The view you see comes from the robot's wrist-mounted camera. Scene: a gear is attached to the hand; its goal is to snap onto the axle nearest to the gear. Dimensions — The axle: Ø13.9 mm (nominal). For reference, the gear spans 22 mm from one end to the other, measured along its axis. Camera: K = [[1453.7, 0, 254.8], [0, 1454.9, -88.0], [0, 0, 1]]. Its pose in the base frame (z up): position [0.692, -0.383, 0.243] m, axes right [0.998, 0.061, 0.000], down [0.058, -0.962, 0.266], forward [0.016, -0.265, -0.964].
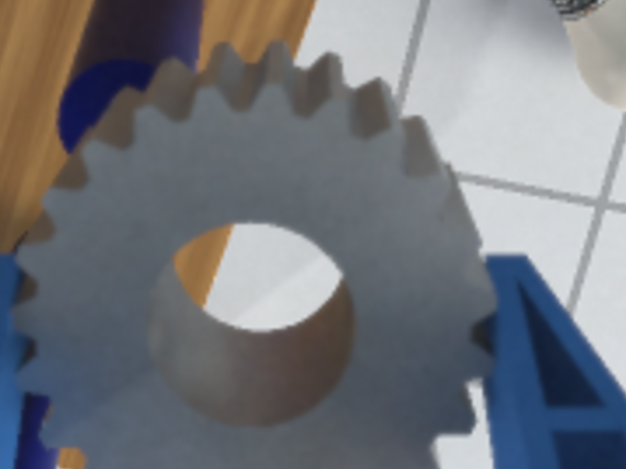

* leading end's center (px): (259, 244)
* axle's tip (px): (124, 122)
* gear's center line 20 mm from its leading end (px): (252, 318)
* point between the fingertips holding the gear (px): (253, 296)
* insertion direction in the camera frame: [0.00, -0.27, 0.96]
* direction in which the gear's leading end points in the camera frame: [0.03, -0.08, 1.00]
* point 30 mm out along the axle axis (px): (92, 269)
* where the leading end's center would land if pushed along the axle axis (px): (259, 183)
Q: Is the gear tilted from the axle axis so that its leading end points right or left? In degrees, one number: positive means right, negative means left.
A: 3
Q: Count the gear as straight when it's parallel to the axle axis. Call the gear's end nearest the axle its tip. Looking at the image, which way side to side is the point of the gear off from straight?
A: Right
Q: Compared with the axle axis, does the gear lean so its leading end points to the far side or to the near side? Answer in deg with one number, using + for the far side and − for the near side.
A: 11
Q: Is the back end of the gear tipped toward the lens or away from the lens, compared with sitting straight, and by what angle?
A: Toward the lens, 11°
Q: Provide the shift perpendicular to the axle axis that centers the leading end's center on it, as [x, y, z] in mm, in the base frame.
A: [-14.3, 6.0, 0.0]
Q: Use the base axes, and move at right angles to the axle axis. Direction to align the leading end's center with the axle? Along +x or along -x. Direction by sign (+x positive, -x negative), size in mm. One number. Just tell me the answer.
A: -14.3
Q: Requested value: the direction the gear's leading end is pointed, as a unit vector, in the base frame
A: [0.05, -0.19, -0.98]
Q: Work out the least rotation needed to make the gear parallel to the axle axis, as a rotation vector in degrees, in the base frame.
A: [11, 3, 0]
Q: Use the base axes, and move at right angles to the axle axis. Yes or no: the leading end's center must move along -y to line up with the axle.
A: no
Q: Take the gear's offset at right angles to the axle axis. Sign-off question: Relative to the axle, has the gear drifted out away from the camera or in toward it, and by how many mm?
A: Out away from the camera, 5.4 mm
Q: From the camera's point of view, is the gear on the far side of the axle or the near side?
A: The far side
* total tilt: 11 degrees
